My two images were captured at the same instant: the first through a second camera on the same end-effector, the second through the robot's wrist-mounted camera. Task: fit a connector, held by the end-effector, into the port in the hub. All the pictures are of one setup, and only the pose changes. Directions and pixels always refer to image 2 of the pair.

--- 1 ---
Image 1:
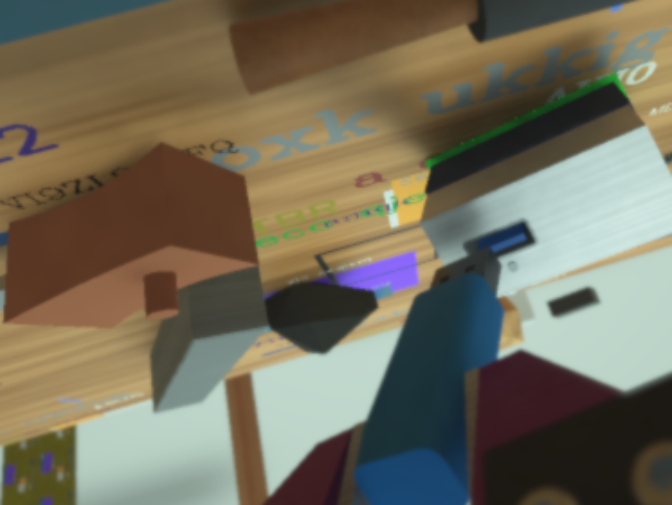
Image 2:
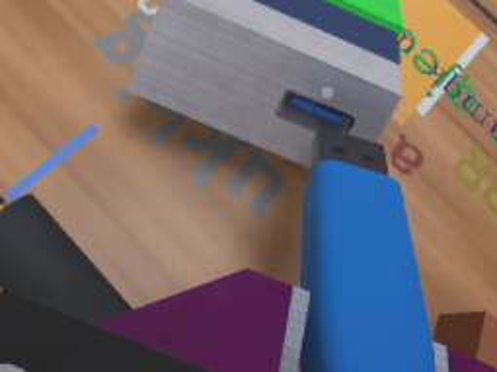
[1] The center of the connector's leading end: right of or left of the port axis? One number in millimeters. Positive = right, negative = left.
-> 6

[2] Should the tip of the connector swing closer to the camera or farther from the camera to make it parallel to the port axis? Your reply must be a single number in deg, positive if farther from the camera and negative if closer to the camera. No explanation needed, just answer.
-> 4

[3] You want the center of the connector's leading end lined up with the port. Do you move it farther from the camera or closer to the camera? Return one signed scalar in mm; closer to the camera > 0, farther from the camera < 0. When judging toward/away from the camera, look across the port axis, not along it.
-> 2

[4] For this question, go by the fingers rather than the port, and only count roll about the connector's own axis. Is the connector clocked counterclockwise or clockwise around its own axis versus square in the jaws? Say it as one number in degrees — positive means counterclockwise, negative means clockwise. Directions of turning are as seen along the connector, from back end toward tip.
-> 0

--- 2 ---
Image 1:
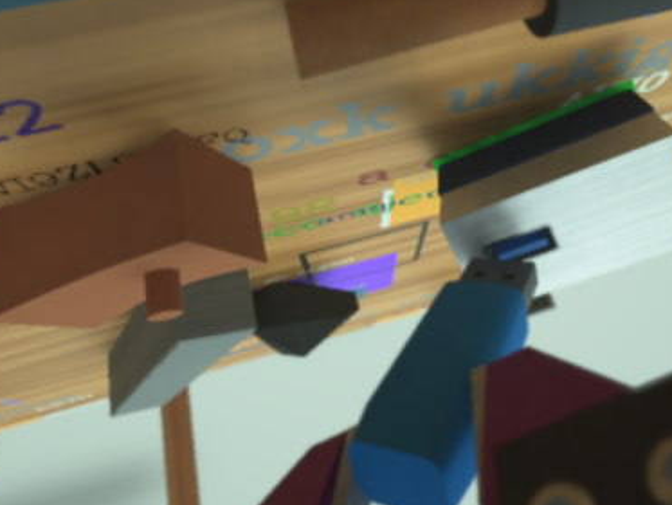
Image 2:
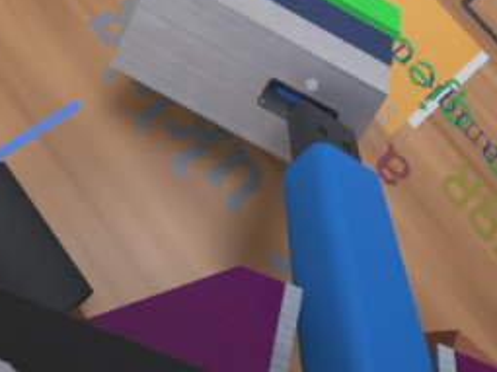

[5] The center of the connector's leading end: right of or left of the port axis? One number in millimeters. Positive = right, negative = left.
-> 4

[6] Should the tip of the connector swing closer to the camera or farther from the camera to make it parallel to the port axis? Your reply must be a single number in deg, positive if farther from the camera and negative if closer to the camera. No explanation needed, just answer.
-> 11

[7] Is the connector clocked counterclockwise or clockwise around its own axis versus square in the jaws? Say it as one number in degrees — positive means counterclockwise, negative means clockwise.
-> -24

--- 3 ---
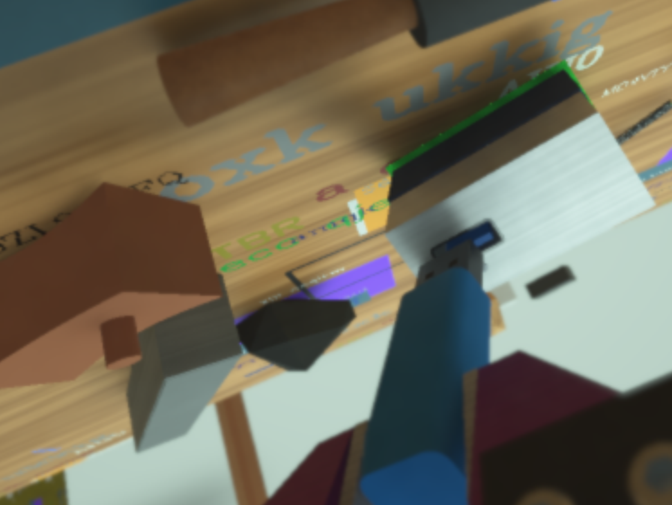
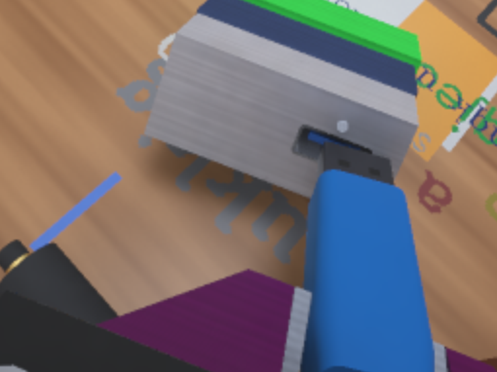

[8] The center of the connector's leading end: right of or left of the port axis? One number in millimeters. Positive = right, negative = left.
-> 4

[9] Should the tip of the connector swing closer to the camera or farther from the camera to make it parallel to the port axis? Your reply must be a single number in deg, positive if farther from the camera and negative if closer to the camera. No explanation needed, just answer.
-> 3

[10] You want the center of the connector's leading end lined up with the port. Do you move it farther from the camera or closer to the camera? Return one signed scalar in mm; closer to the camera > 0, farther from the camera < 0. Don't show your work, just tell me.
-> 0

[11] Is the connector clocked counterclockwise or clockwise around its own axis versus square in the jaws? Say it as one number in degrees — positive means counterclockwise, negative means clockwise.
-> 3

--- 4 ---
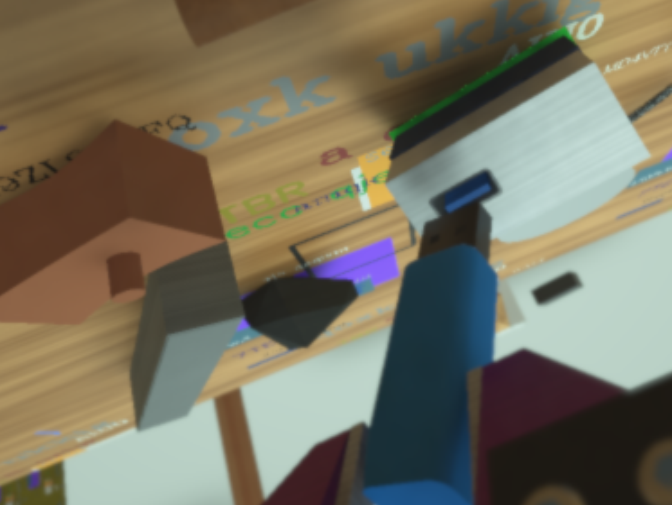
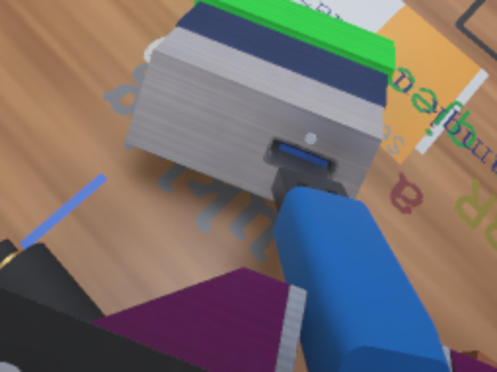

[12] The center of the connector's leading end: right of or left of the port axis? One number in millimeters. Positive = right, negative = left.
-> 2

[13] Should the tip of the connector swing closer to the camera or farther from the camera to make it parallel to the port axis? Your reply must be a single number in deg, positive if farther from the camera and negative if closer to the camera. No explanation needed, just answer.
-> -10

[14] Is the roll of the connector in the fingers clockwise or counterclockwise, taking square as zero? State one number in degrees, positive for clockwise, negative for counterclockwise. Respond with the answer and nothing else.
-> -2

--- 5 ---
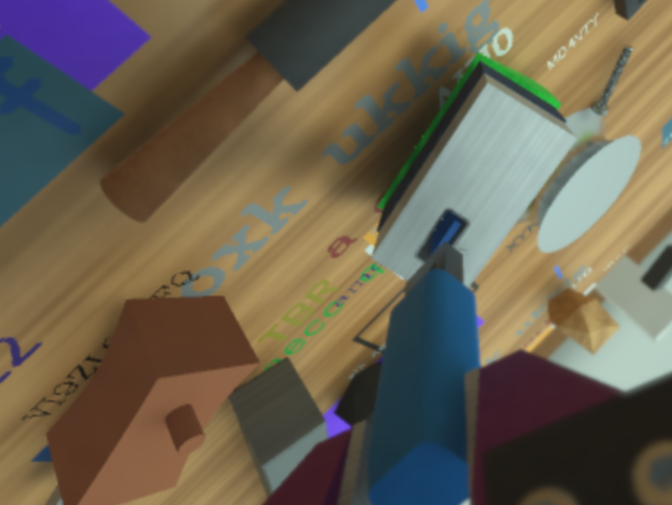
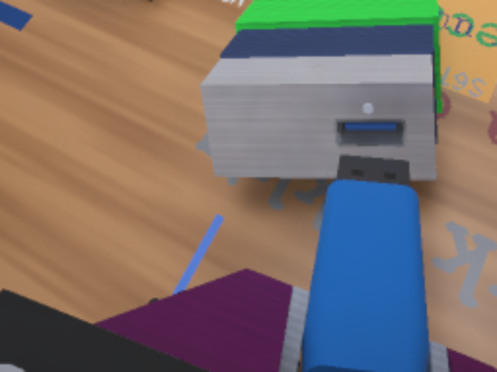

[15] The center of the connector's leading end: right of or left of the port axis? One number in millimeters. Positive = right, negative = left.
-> 2

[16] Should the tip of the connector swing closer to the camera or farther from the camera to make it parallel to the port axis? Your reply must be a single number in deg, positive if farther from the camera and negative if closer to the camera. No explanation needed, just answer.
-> -3

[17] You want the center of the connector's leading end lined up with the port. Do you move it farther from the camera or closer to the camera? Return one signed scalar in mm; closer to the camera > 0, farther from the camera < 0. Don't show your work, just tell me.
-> 0

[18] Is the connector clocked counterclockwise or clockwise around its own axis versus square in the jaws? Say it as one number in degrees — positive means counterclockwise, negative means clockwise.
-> 18

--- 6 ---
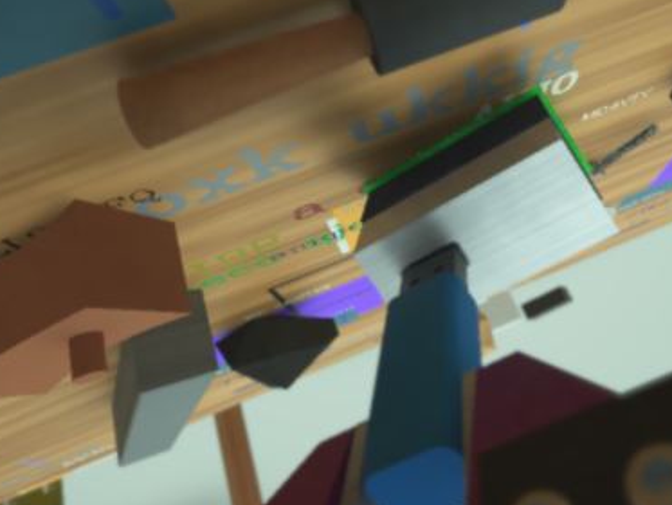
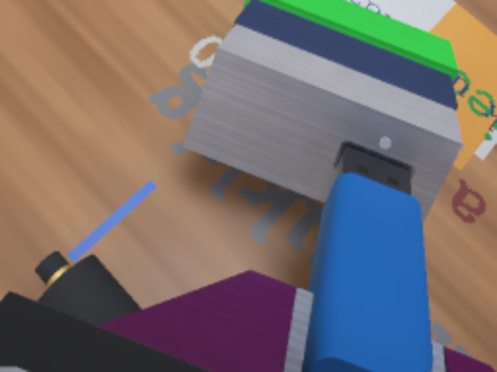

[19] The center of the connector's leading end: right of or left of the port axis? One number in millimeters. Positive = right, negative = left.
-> 0

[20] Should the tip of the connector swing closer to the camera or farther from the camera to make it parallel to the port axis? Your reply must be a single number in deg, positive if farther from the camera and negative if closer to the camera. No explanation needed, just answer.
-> 0

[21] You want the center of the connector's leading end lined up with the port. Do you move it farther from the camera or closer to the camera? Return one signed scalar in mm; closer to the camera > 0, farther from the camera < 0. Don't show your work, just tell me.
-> 0

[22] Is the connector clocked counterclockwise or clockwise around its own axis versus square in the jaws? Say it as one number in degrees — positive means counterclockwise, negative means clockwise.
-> 0
